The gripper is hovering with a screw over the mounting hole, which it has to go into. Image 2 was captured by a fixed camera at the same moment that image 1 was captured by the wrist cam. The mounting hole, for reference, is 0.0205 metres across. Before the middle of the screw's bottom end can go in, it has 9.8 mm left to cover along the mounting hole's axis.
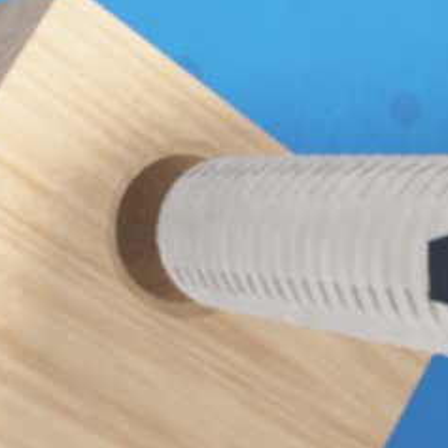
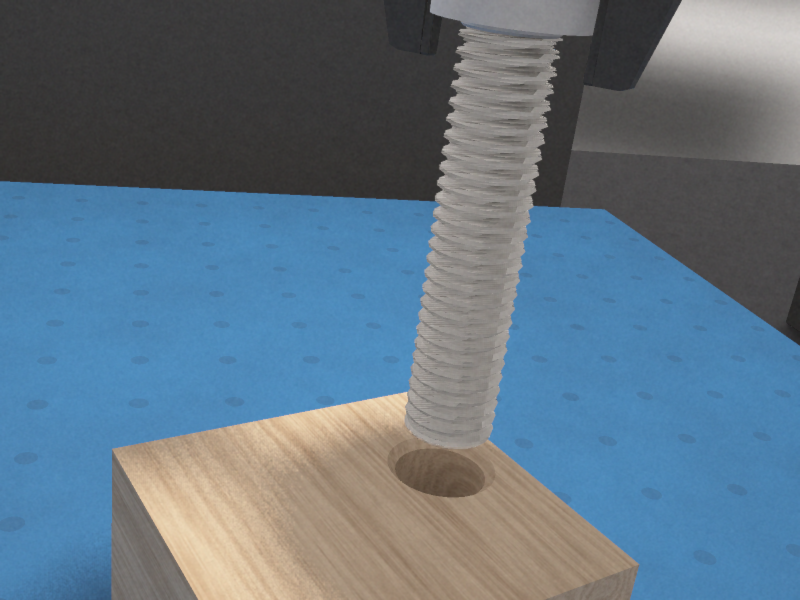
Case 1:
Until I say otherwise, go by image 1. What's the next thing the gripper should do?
It's lined up and straight, so slide it straight in.

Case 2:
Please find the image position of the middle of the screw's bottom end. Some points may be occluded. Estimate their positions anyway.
(223, 232)

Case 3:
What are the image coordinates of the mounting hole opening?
(191, 229)

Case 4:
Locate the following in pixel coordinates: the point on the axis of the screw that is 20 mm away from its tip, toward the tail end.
(302, 239)

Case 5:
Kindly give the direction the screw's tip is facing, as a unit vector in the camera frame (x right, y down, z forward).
[-0.51, -0.06, 0.86]

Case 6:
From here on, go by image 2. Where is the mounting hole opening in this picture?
(441, 465)

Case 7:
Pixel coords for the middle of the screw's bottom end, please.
(447, 427)

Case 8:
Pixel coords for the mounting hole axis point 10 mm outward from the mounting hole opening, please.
(447, 426)

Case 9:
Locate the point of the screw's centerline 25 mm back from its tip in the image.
(463, 324)

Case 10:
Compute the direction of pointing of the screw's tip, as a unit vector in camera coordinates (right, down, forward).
[-0.12, 0.92, 0.38]

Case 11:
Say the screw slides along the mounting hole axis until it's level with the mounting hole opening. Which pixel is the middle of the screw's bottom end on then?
(441, 465)

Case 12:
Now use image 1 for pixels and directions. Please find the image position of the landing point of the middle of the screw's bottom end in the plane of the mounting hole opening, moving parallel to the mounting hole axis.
(190, 228)
